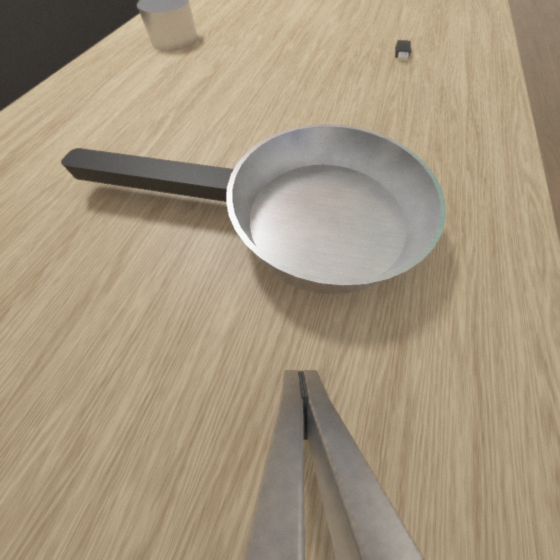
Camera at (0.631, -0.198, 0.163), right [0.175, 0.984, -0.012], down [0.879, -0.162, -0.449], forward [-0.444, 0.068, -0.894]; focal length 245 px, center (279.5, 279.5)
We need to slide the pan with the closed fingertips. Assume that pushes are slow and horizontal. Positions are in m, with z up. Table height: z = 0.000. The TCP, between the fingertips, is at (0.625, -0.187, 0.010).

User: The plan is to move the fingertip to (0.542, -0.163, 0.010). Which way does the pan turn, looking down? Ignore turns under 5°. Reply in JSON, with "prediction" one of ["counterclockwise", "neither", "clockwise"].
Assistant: {"prediction": "neither"}

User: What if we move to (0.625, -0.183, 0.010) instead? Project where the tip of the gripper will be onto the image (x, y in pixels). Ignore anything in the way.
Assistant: (308, 387)

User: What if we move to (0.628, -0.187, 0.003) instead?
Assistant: (301, 395)
